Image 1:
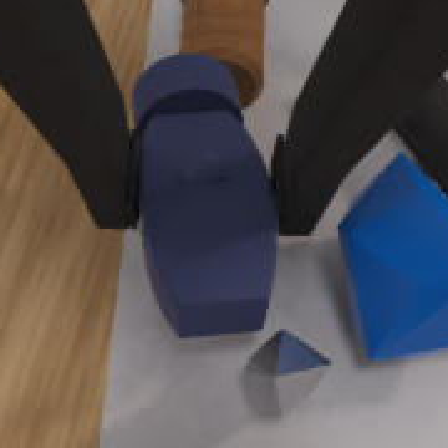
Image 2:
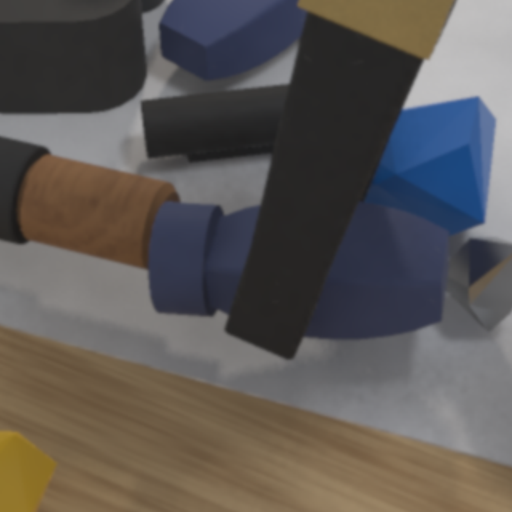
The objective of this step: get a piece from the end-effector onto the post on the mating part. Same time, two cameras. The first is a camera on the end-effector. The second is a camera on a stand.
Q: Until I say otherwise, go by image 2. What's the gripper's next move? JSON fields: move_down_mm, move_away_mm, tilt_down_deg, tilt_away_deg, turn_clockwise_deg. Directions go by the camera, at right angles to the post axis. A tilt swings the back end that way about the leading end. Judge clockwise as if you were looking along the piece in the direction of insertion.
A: {"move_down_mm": -7.2, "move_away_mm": 5.6, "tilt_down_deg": 10, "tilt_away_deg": -4, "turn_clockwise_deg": 0}
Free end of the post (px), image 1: [220, 88]
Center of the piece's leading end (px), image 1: [184, 97]
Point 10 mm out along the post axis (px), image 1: [218, 118]
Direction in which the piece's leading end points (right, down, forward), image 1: [-0.11, -0.86, 0.50]
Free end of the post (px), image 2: [167, 228]
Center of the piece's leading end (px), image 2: [162, 257]
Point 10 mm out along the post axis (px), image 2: [205, 237]
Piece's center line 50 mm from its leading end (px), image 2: [369, 271]
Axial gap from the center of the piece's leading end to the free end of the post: 2.5 mm
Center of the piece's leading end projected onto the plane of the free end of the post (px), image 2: [152, 255]
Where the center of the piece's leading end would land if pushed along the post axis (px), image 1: [184, 90]
